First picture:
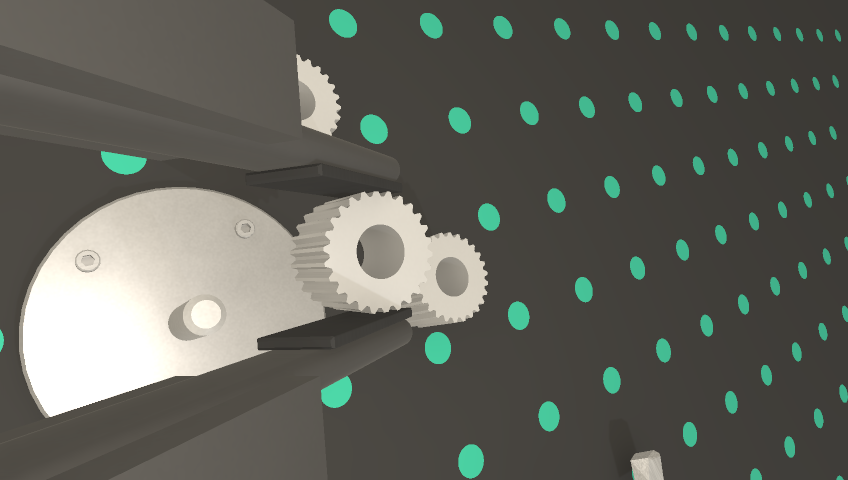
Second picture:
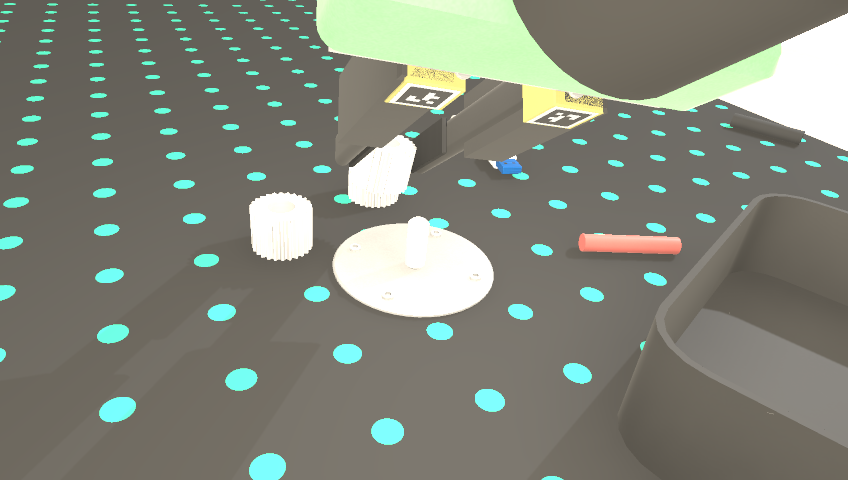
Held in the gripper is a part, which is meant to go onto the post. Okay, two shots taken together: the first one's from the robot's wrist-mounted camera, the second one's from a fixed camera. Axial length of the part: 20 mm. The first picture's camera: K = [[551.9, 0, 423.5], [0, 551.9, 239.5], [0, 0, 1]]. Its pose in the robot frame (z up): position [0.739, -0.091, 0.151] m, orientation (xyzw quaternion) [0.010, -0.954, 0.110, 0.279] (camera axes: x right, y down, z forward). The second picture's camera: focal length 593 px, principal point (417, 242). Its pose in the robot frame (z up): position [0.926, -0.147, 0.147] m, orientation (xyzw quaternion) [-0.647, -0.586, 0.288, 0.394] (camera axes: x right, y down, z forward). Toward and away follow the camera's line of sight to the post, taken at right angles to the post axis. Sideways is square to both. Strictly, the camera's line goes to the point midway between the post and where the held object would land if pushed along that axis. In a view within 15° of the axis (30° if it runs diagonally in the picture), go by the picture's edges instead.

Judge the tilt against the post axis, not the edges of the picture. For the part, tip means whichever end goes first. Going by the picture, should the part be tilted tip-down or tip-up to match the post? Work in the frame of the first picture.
tip-down
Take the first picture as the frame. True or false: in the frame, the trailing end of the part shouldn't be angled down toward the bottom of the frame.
True
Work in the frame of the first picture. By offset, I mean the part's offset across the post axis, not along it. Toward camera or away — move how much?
34.0 mm toward the camera.
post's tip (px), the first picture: (206, 314)
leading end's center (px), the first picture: (342, 254)
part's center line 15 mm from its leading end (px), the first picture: (371, 252)
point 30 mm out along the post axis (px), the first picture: (243, 297)
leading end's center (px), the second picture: (377, 181)
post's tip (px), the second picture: (419, 220)
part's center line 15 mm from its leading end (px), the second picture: (384, 151)
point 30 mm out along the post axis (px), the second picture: (426, 153)
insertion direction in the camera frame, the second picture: [-0.09, 0.85, 0.52]
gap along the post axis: 2.5 mm
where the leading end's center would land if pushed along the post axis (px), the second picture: (377, 186)
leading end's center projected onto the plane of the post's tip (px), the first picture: (338, 256)
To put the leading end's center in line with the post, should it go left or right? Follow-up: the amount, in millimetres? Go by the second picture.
right, 19.3 mm
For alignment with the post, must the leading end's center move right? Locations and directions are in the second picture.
yes
